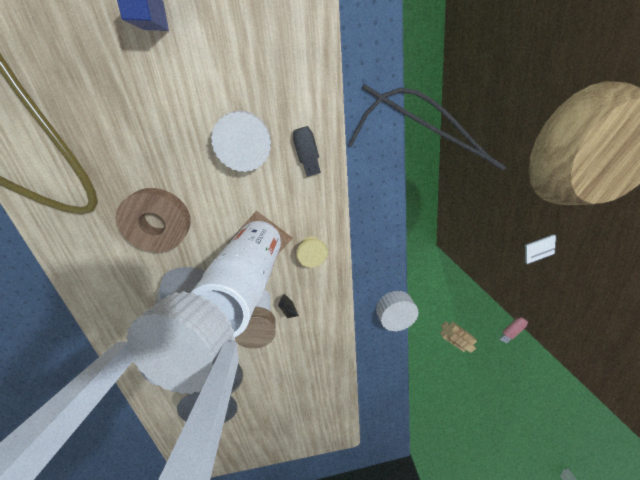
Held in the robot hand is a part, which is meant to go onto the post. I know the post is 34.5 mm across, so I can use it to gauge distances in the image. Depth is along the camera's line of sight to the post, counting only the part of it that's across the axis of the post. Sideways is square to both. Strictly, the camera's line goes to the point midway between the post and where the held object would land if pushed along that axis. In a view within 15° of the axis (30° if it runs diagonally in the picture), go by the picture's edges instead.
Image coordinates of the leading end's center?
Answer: (195, 329)
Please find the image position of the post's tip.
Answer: (216, 314)
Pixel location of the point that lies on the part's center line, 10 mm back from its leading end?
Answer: (181, 343)
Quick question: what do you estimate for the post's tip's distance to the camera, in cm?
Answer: 16.6 cm
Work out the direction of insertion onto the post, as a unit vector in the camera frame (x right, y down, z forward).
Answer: [0.00, -0.33, 0.94]
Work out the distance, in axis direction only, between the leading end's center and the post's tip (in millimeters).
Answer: 14.5
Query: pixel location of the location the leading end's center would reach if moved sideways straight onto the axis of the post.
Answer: (205, 331)
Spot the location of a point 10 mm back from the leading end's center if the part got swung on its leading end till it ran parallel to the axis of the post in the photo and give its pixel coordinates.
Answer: (185, 343)
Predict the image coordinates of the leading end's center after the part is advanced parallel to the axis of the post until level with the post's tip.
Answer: (206, 312)
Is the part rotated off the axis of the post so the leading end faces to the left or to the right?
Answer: Right
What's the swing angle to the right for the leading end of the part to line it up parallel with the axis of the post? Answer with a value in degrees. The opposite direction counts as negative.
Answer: -10
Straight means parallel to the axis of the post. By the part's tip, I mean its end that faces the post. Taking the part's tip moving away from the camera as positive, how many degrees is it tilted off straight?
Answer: -7°
